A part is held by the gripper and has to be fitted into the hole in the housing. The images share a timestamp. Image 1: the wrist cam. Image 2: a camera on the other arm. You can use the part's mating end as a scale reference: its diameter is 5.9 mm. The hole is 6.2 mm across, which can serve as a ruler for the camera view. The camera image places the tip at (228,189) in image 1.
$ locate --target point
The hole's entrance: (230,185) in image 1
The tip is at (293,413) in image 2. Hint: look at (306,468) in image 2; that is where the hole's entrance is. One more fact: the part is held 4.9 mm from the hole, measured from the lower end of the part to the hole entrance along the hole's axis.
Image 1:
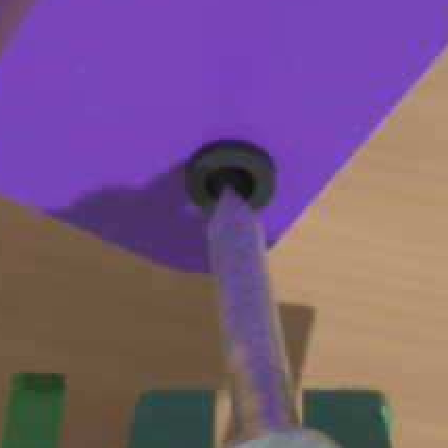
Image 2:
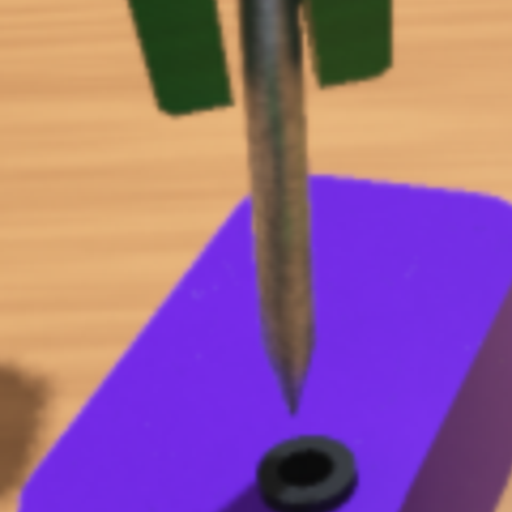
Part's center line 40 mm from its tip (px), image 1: (265,417)
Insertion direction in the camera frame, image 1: [0.00, -0.61, 0.79]
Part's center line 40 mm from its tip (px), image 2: (270,41)
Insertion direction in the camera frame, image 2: [0.10, 0.74, 0.67]
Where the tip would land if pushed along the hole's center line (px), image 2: (298,447)
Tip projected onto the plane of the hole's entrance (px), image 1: (228,162)

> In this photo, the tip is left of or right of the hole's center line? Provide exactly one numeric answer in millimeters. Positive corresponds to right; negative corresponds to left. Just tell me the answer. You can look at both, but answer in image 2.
-0.4

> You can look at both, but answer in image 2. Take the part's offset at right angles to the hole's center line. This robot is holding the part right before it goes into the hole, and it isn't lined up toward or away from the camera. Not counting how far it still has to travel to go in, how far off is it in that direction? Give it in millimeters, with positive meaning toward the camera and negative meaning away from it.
-3.6 mm

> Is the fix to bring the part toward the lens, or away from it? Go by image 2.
Toward the lens, 3.6 mm.

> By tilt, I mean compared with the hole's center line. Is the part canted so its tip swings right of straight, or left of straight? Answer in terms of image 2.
Left

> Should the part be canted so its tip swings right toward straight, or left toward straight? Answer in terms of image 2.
Right

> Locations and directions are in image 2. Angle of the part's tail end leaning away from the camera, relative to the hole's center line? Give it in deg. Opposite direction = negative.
10

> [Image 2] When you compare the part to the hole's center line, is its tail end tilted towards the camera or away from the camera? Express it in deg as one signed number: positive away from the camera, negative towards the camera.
10

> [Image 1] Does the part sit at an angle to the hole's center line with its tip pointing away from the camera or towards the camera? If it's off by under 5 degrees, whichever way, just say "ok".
Away

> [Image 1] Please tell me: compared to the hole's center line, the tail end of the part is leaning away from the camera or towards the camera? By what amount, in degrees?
Towards, 10 degrees
